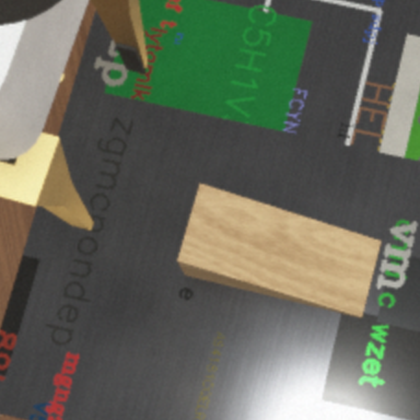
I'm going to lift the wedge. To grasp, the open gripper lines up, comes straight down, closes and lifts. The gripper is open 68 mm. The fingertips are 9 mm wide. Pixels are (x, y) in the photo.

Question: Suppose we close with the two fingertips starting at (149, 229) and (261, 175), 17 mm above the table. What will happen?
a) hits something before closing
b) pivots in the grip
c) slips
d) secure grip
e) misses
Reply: c
